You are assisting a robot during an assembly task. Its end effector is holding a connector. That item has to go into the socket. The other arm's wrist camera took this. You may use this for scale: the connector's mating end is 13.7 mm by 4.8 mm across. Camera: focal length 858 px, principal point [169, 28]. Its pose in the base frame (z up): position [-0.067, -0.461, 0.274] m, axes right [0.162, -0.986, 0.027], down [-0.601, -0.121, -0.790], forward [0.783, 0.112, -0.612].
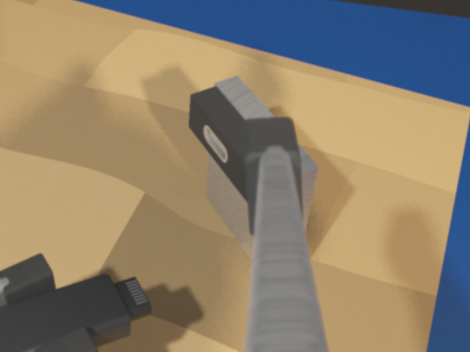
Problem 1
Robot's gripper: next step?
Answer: Swing the connector's rear end 5 degrees down in the image, pivoting on its tip. Twist it 5 degrees clockwise, as seen from its rear end. Shift the connector 3.7 cm up in the image and 2.1 cm away from the camera. Then slide it straight in.
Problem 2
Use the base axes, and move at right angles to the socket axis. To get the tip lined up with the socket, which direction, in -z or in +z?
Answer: +z
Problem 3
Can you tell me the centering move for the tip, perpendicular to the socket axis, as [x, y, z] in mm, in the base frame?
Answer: [33.3, 25.4, 4.4]
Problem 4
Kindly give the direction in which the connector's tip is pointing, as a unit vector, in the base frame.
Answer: [0.56, -0.82, -0.07]
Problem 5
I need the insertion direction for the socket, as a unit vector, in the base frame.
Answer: [0.61, -0.79, 0.00]
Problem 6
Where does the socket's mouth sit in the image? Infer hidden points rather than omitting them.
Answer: [215, 143]
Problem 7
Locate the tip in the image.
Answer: [143, 295]
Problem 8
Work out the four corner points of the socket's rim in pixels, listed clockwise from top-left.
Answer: [205, 126], [226, 151], [225, 161], [205, 136]
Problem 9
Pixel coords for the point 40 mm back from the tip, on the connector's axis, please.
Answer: [15, 338]
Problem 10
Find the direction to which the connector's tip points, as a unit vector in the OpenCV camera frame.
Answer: [0.90, -0.19, 0.39]
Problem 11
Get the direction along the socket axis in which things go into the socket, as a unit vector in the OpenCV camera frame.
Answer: [0.88, -0.27, 0.39]
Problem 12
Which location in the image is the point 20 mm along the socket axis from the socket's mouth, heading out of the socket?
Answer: [165, 162]
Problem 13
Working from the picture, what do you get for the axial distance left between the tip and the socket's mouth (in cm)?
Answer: 5.0 cm
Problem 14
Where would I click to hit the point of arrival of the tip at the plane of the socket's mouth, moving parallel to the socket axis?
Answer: [279, 235]
